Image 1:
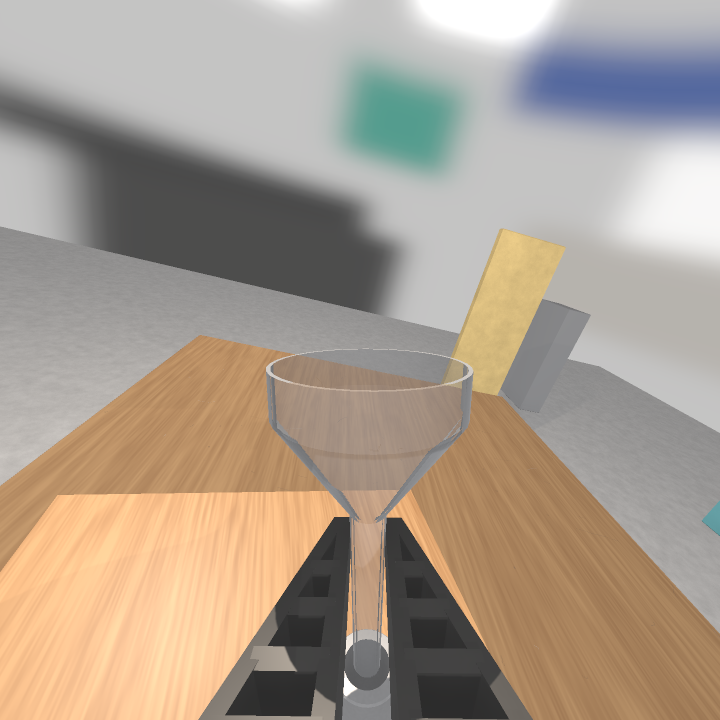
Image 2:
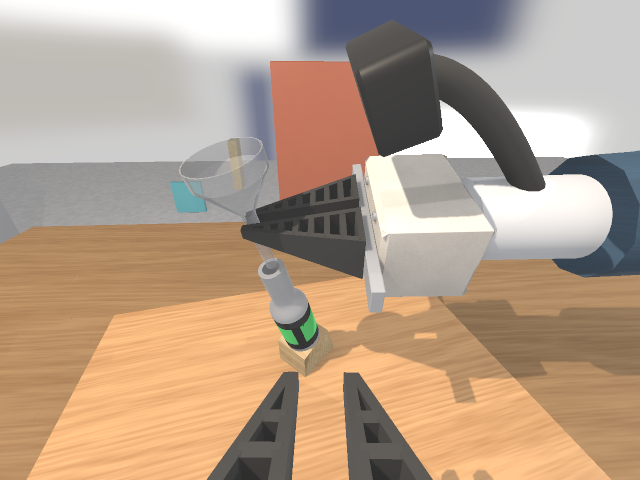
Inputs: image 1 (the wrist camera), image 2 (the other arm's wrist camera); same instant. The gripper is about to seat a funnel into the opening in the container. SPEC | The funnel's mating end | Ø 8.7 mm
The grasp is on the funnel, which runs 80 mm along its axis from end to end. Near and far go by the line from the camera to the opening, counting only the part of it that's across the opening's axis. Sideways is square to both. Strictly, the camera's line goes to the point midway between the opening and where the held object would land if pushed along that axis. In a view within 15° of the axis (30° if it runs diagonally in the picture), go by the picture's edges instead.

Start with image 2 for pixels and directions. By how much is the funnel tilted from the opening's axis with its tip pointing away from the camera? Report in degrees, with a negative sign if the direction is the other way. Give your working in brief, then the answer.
If it were straight, the funnel would be seen about 47° from end-on
It's seen about 47° from end-on
Its tail end leans 47 - 47 = 0°
So: 0
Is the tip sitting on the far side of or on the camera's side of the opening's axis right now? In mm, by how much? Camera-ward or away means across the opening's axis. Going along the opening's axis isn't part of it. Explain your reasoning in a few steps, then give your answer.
Image 2: tip at (271, 265), opening at (270, 267)
Image 1: tip at (366, 662), opening at (366, 663)
Let g be the gap along the axis, d the offset away from image 2's camera, and s the offset to the right in image 2
s ≈ 1.5 mm
In image 2 it looks 1.3 mm out along the axis: 0.73 g + 0.69 d = 1.3
In image 1 it looks 0.0 mm across the axis (right is positive): 0.9 d + 0.44 s = 0.0
Solving: g = 2.5 mm, d = -0.7 mm
So: Camera's side, 0.7 mm
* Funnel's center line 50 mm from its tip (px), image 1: (368, 490)
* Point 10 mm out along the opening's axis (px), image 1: (367, 632)
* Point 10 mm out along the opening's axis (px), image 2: (266, 257)
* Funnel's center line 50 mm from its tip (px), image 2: (244, 205)
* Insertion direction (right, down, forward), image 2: [0.19, 0.72, 0.66]
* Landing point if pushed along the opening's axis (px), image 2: (273, 267)
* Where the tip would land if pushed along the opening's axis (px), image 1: (366, 670)
